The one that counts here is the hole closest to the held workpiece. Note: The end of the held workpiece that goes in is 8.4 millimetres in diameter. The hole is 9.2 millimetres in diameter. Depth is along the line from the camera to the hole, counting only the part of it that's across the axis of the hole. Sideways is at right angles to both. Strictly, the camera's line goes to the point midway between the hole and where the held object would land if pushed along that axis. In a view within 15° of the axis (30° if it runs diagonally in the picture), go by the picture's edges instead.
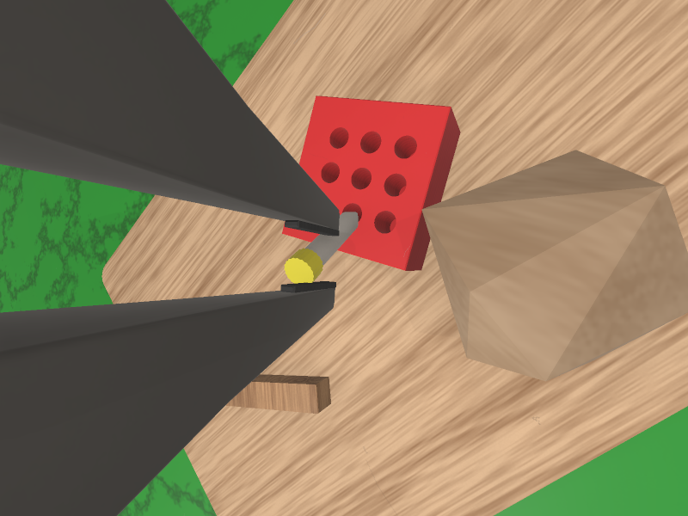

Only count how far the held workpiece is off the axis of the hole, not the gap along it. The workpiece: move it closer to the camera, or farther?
Farther

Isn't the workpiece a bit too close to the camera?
Yes

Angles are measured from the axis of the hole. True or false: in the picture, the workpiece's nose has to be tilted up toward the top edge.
False

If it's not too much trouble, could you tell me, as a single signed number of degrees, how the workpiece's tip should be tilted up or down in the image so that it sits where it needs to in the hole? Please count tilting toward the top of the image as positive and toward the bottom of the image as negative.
-29°
